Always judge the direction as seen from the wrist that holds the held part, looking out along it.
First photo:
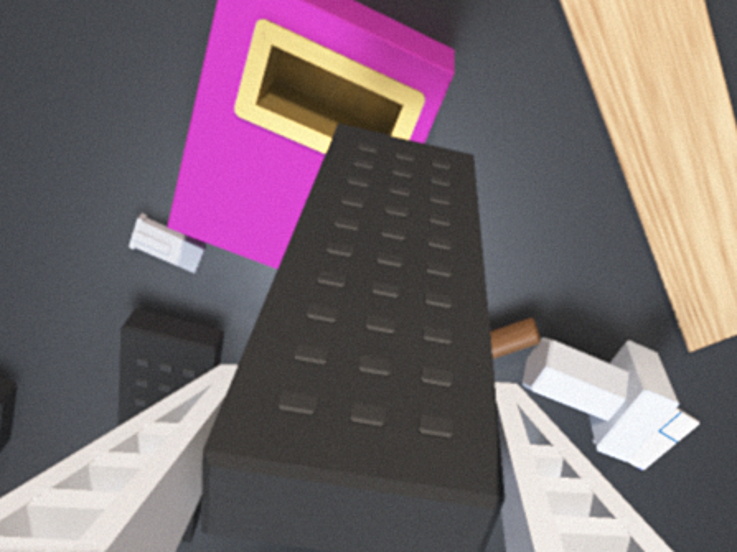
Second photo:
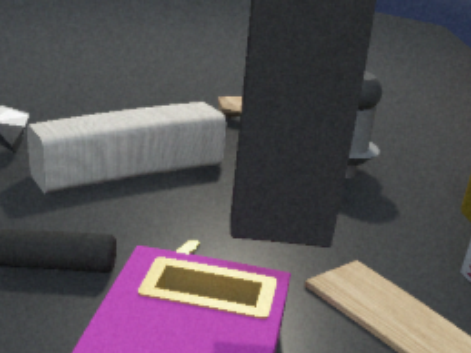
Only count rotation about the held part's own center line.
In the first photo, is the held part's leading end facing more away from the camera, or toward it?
away
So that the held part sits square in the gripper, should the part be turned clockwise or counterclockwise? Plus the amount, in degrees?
8.0° counterclockwise
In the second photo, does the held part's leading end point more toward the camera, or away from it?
away
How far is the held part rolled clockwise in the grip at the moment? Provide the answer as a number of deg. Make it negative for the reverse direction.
8.0
